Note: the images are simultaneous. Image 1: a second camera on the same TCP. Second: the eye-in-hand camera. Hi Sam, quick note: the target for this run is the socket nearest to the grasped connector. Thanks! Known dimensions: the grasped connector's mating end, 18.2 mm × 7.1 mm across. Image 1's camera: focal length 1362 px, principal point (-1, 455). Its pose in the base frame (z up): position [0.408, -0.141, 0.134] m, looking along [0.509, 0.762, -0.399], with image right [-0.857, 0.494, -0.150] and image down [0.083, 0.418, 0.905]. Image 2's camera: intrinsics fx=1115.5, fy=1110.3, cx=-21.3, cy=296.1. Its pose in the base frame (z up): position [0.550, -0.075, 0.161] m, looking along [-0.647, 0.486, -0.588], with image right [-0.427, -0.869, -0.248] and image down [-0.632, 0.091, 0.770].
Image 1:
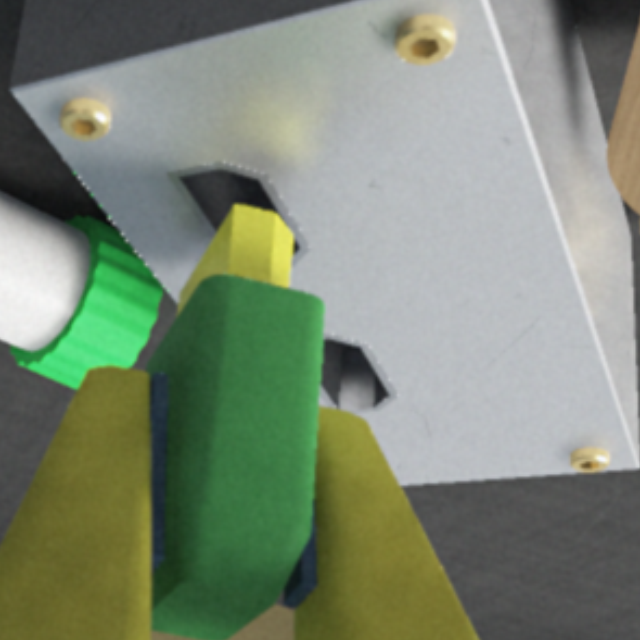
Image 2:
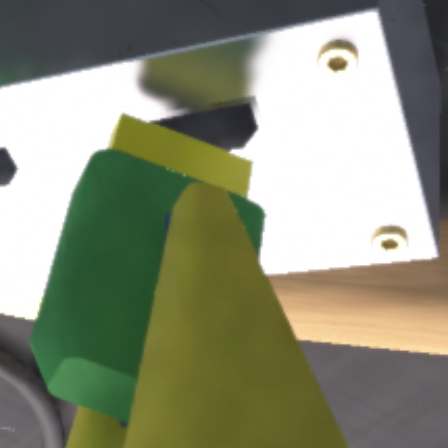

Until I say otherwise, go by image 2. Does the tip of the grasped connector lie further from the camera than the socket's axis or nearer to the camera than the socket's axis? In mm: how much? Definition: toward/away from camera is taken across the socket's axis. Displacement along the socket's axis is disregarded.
0 mm
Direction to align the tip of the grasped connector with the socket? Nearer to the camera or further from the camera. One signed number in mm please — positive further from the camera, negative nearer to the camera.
0
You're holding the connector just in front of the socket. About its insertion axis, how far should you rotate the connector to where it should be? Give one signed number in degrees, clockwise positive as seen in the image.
-40.4°
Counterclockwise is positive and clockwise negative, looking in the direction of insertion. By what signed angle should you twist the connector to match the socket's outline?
+40.4°
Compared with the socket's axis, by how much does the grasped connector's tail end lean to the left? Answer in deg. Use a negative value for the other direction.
0.2
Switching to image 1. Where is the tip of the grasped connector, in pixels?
(238, 256)
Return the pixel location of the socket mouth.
(246, 220)
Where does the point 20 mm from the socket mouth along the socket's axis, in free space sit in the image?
(230, 389)
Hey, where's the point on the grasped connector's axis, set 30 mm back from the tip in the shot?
(212, 522)
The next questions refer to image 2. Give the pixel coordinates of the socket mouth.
(188, 135)
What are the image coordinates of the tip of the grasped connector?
(177, 152)
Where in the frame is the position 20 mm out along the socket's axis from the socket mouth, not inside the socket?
(165, 247)
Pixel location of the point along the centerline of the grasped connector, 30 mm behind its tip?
(139, 333)
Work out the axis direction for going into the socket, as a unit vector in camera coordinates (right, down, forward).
[0.25, -0.77, 0.59]
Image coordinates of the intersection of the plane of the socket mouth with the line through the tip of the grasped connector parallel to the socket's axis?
(182, 132)
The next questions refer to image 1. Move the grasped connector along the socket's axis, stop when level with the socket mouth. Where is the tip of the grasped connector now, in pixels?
(241, 225)
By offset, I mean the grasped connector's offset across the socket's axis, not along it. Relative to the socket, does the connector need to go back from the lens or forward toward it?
Forward toward the lens, 1 mm.
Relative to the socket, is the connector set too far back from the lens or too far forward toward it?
Too far back from the lens, 1 mm.
